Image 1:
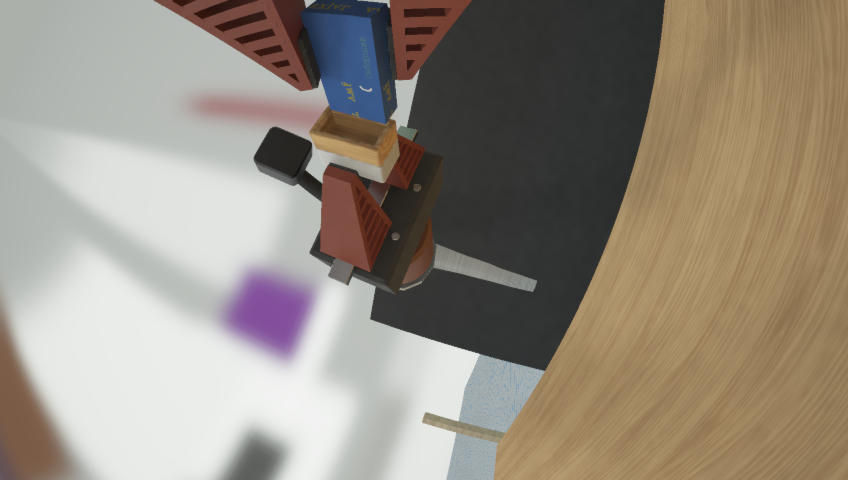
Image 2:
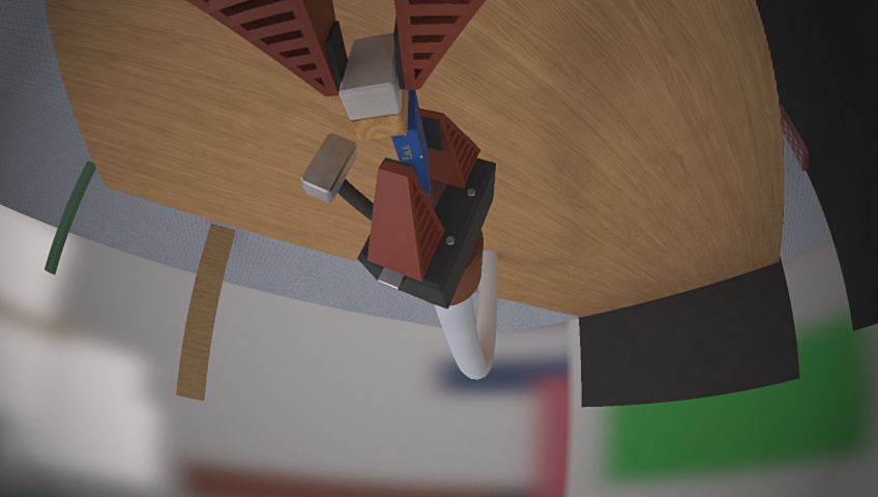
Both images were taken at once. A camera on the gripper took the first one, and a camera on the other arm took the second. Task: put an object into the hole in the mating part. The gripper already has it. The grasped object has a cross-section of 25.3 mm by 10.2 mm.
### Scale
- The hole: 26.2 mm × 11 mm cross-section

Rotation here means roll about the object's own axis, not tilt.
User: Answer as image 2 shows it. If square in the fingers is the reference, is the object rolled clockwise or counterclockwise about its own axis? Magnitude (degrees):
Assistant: 26° counterclockwise
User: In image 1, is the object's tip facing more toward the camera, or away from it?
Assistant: Away
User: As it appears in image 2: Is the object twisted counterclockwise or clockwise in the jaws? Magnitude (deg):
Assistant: 26° counterclockwise
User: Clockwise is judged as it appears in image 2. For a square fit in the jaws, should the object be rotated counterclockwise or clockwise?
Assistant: Clockwise
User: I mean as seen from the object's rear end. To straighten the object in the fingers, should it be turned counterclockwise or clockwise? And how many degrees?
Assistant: 26° counterclockwise
